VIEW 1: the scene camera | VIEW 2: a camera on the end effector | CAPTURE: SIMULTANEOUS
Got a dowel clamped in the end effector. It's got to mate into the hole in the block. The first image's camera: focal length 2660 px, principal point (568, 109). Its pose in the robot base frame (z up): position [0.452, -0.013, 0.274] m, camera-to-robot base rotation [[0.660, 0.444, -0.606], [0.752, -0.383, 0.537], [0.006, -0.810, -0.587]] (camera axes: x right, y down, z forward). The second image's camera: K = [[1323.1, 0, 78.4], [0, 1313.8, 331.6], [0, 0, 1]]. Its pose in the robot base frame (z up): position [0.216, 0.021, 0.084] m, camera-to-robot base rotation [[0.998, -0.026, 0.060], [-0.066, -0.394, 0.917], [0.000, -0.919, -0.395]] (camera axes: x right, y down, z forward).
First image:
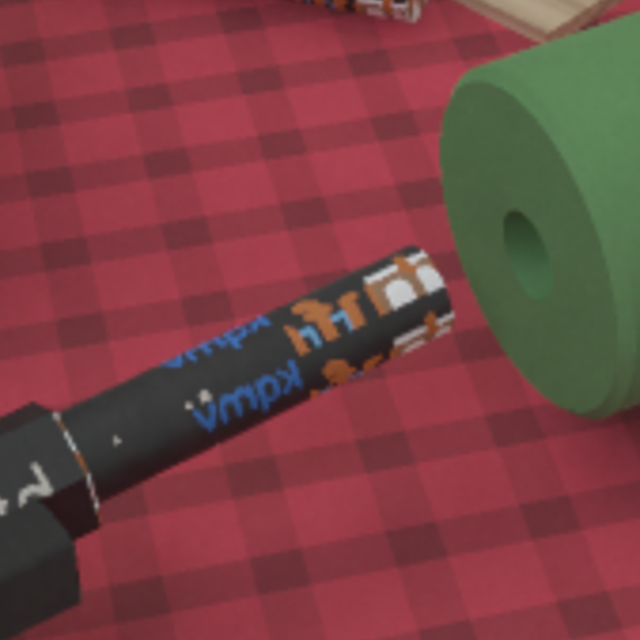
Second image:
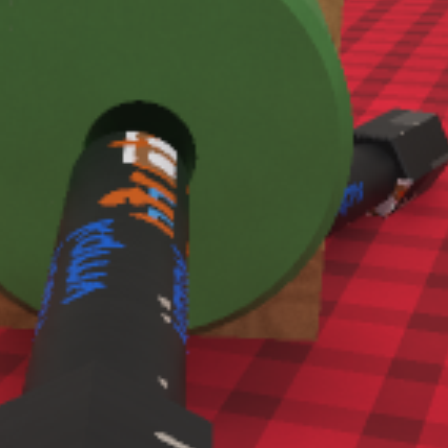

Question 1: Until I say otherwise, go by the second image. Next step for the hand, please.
Tilt the dowel's rear end 3° left and 5° towards the camera, pivoting on its leading end. Move the dowel 0.8 mm away from the camera. Then guide it straight in.
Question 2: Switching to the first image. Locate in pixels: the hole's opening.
(527, 255)
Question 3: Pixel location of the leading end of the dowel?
(429, 287)
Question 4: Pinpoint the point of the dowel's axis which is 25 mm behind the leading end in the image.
(268, 366)
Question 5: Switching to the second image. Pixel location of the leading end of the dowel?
(129, 187)
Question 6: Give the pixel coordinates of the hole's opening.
(139, 156)
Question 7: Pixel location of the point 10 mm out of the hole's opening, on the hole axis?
(133, 180)
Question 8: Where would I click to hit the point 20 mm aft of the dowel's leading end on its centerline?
(119, 267)
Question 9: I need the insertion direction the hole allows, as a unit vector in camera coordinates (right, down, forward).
[0.11, -0.39, 0.91]
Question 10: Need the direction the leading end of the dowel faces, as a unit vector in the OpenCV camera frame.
[0.08, -0.48, 0.87]
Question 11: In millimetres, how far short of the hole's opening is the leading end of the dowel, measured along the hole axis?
15.6 mm
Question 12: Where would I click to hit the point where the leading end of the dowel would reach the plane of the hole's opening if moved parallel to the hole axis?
(138, 149)
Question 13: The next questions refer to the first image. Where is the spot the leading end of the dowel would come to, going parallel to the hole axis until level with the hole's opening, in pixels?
(527, 250)
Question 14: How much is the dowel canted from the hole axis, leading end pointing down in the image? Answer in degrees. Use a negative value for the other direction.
-5
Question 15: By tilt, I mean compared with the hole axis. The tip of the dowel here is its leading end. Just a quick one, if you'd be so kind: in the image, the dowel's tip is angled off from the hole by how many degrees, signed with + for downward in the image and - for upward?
-5°
